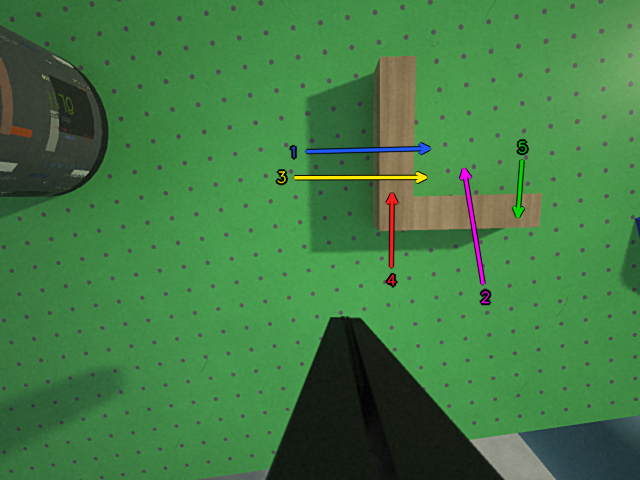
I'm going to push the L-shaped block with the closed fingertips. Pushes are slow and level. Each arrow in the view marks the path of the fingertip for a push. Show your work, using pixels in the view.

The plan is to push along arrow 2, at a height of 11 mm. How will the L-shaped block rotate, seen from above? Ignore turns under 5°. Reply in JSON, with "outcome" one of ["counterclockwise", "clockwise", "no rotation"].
Center of mass: [425, 177]
Path: [482, 283] to [464, 169]
Looking along the push, its line passes 19 mm right of the center of mass.
Pushing on the right turns it counterclockwise.
Answer: {"outcome": "counterclockwise"}
